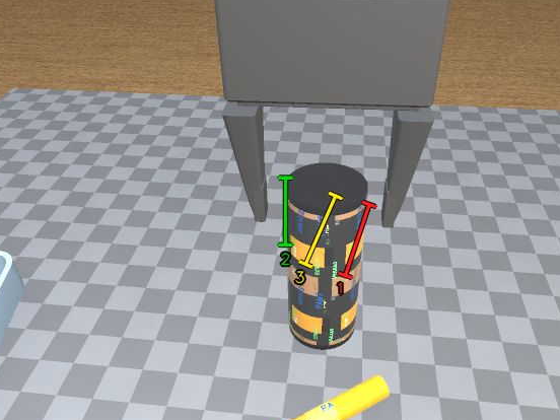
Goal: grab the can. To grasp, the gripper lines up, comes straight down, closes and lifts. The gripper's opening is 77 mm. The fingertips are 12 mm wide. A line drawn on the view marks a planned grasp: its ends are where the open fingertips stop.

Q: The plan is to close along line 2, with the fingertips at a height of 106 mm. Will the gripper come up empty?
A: Yes
